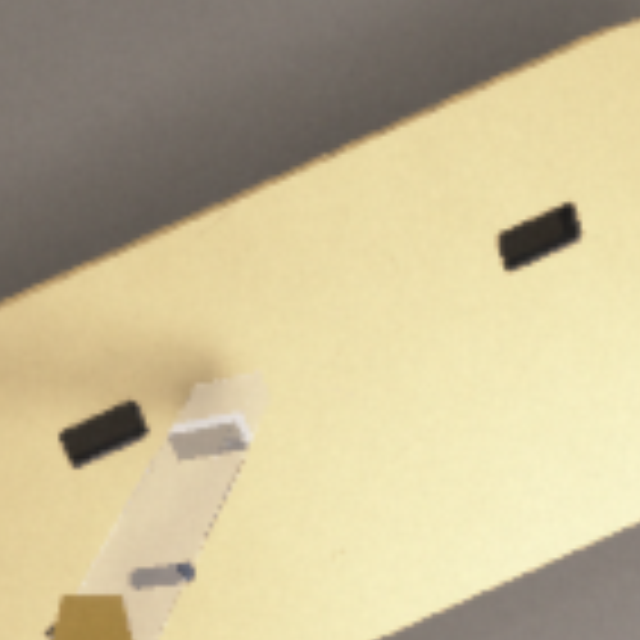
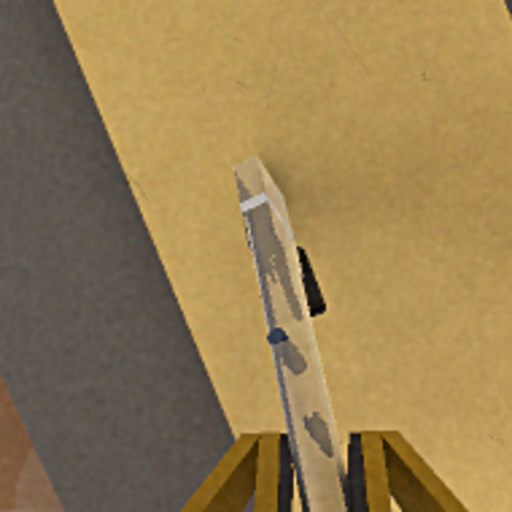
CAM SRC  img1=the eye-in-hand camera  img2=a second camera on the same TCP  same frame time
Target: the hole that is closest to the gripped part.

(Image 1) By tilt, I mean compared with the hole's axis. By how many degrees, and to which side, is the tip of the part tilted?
29° to the right

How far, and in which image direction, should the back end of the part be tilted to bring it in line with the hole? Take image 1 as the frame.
29° to the right

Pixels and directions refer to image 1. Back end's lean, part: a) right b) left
b

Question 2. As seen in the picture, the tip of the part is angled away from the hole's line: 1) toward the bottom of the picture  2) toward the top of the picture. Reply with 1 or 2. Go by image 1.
2

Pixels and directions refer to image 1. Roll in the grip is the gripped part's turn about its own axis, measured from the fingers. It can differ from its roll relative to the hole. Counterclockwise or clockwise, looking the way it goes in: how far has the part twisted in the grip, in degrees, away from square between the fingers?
counterclockwise, 23 degrees

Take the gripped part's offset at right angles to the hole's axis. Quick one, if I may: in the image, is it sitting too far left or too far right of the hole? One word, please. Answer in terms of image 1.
right

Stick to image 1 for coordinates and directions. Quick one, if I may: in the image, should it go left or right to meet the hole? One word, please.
left

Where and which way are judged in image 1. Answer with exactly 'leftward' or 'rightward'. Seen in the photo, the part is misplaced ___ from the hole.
rightward

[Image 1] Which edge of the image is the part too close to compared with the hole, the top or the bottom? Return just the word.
top
